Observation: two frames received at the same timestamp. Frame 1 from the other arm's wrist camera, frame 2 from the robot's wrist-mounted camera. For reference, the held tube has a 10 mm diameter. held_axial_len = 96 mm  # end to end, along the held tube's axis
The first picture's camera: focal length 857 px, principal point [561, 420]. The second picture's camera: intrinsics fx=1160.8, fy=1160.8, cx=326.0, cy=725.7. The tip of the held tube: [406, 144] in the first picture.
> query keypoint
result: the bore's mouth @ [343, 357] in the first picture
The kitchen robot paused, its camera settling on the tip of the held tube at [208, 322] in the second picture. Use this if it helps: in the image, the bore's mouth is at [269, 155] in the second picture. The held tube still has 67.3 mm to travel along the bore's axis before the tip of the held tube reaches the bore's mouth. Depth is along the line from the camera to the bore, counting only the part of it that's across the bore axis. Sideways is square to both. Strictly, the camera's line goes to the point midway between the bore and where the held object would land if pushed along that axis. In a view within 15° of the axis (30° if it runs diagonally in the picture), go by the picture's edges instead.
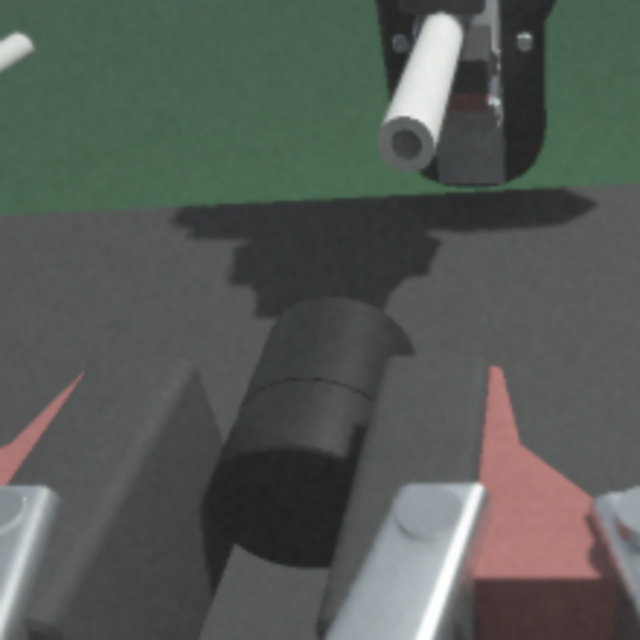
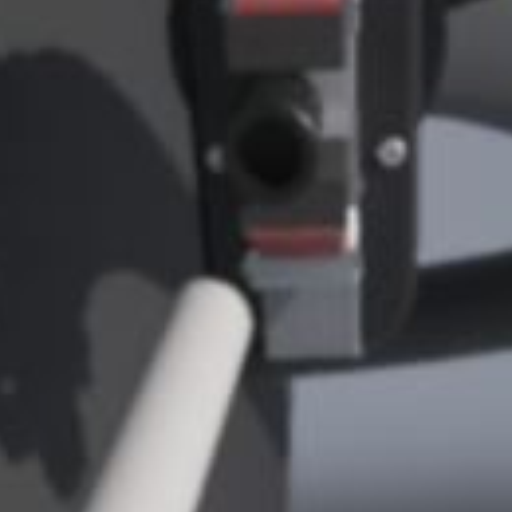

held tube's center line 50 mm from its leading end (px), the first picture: [432, 65]
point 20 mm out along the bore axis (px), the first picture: [368, 266]
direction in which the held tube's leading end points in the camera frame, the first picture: [0.03, 0.61, -0.79]
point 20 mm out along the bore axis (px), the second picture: [261, 193]
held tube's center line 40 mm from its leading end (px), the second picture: [144, 488]
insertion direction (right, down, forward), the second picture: [0.02, -0.66, 0.75]
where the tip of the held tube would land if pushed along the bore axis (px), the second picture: [249, 159]
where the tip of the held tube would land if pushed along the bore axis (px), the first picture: [343, 381]
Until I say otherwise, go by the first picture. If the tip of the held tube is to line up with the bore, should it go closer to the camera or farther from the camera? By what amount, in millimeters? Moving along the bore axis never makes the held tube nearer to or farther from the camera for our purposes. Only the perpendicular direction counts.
closer, 3 mm
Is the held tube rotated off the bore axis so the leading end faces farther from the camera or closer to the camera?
closer
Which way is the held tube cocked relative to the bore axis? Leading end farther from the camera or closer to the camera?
closer
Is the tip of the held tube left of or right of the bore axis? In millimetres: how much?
right, 1 mm
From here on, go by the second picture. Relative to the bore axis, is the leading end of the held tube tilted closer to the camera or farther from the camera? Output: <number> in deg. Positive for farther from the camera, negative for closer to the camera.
-1
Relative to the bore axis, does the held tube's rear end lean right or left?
left
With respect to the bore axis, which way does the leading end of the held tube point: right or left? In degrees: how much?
right, 3 degrees
